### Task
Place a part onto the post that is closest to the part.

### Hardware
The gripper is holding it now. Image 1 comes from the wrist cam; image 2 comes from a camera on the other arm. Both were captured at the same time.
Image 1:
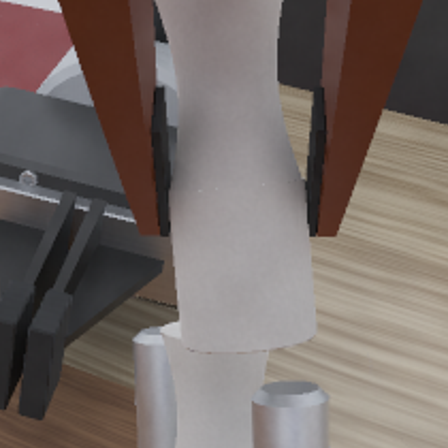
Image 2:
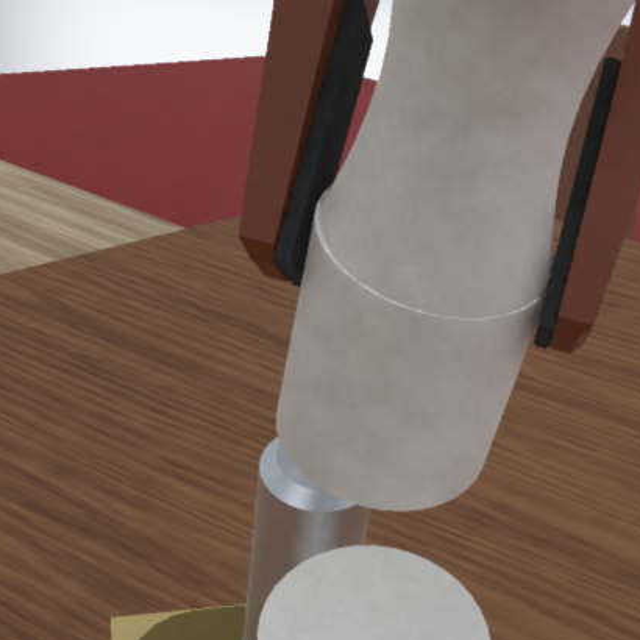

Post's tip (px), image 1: (290, 387)
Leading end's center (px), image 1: (249, 339)
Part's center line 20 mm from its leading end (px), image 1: (237, 205)
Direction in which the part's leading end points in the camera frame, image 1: [0.09, 0.99, 0.06]
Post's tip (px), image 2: (320, 457)
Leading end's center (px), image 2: (382, 431)
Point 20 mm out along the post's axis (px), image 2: (342, 301)
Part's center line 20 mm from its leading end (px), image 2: (429, 267)
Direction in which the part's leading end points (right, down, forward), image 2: [-0.28, 0.70, 0.65]
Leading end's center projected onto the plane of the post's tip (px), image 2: (373, 483)
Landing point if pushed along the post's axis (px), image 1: (250, 386)
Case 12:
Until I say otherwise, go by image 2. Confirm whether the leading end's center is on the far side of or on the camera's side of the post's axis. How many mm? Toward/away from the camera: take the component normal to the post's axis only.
2.3 mm to the camera's side
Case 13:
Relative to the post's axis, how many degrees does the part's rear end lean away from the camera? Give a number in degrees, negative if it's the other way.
-1
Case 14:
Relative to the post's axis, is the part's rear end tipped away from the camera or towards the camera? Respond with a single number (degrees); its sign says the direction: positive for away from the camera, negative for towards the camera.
-1
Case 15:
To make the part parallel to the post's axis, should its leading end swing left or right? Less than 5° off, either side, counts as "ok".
ok
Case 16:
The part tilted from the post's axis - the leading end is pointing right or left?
Left
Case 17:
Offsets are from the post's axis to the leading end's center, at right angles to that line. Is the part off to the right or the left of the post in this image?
The right
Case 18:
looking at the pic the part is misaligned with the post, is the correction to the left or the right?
to the left
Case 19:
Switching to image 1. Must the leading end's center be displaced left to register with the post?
No
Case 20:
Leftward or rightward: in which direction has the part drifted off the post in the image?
Leftward
